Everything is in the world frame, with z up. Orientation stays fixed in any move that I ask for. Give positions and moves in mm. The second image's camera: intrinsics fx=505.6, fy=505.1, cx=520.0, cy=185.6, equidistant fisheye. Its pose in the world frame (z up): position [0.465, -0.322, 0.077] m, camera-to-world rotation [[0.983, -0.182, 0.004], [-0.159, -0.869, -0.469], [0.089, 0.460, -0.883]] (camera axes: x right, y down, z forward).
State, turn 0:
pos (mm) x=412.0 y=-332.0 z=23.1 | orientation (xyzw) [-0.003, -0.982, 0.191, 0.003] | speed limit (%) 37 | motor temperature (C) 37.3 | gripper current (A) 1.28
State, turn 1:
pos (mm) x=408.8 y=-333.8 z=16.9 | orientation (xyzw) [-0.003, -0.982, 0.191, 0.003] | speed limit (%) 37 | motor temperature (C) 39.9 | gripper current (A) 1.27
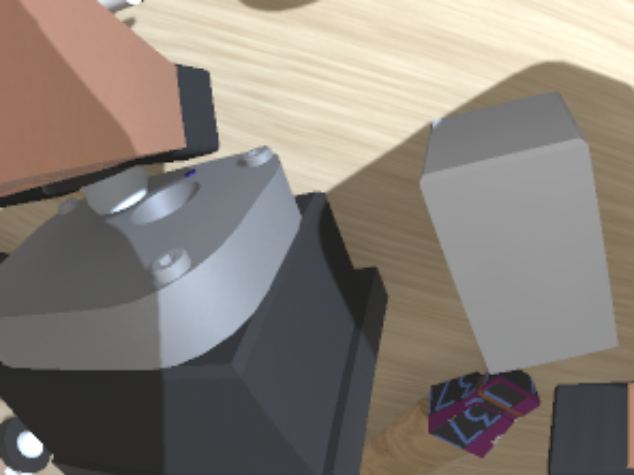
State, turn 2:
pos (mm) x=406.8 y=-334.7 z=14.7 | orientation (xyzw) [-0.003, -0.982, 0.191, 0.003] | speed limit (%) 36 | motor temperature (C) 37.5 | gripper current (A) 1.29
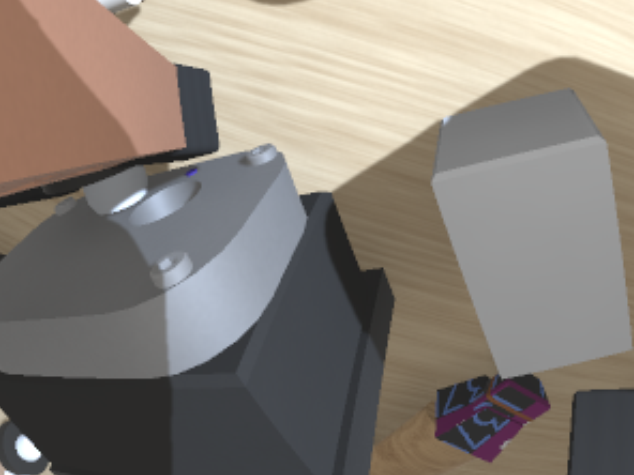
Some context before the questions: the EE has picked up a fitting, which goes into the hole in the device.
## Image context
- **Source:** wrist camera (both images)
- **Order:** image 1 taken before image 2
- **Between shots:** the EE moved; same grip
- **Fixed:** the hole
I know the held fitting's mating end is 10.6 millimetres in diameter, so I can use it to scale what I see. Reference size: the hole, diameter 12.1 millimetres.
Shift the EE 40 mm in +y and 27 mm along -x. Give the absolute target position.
x=379.8 y=-294.7 z=14.7
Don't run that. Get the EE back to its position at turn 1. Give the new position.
x=408.8 y=-333.8 z=16.9
